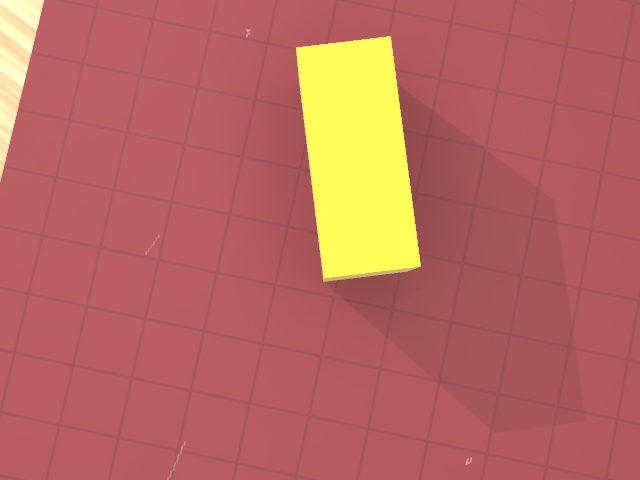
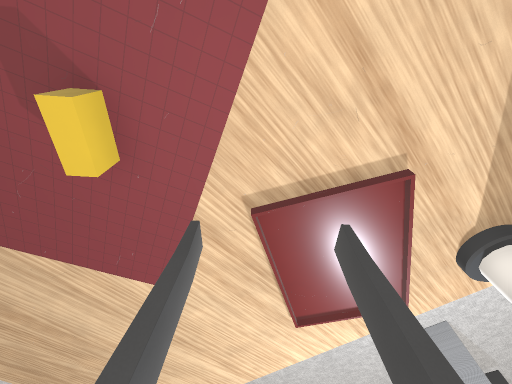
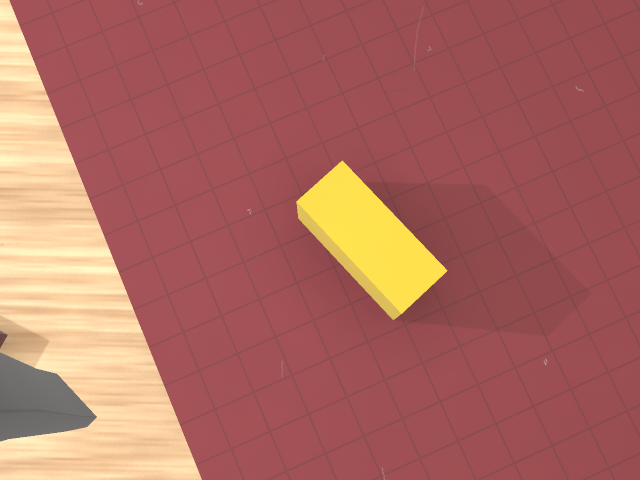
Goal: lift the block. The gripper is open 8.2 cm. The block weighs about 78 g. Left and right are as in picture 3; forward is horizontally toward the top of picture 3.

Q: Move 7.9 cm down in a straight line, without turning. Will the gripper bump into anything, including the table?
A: No.
